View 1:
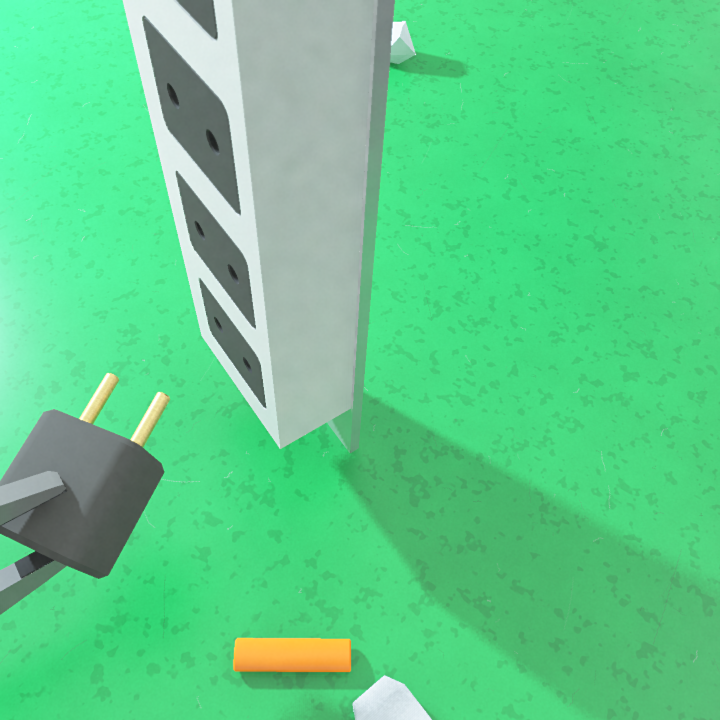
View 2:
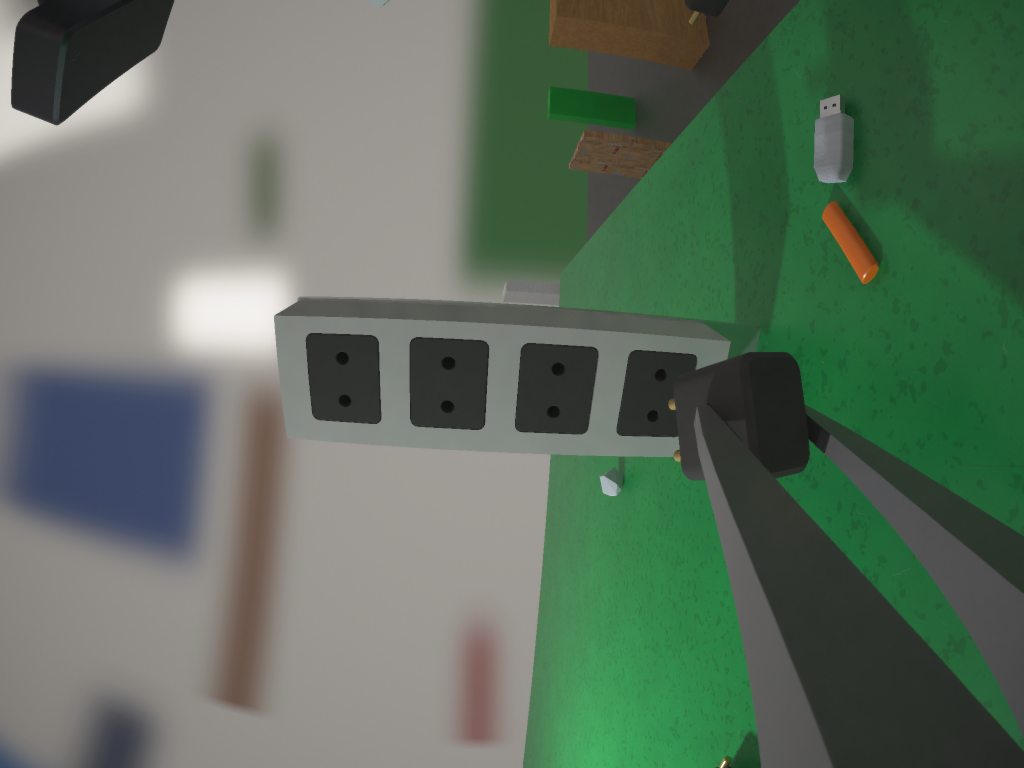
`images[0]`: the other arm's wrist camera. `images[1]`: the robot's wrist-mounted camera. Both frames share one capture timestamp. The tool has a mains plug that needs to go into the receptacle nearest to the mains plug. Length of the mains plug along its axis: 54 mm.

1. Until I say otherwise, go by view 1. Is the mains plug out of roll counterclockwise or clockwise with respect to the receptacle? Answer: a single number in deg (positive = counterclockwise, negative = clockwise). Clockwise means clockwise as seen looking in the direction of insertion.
4
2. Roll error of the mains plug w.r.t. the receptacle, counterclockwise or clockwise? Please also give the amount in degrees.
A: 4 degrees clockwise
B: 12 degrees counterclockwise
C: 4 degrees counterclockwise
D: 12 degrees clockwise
C
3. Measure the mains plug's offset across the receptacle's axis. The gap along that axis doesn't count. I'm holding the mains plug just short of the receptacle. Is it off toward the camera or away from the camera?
It's off toward the camera.
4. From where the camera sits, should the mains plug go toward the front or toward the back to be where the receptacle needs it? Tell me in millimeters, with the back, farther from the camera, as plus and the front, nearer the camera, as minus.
+2.8 mm
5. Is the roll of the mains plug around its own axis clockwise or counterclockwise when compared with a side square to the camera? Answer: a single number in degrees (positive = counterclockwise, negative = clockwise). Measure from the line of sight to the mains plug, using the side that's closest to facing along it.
33
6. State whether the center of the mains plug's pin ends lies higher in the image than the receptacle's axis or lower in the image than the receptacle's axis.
higher
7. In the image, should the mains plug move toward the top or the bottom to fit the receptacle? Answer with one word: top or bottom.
bottom
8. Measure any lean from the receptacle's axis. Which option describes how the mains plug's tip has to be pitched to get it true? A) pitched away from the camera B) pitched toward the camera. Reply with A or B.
B
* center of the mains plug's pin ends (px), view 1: (138, 385)
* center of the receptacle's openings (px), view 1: (232, 344)
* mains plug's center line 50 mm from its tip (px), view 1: (49, 538)
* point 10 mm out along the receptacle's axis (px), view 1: (205, 358)
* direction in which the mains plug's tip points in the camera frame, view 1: [0.40, -0.84, 0.36]
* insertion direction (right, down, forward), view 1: [0.83, -0.45, 0.34]
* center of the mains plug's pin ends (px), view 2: (675, 430)
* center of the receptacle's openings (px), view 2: (657, 395)
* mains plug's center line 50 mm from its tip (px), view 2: (771, 414)
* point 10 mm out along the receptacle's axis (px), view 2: (664, 405)
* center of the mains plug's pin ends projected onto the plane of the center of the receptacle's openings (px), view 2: (649, 395)
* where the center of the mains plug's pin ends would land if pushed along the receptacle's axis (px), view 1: (231, 338)
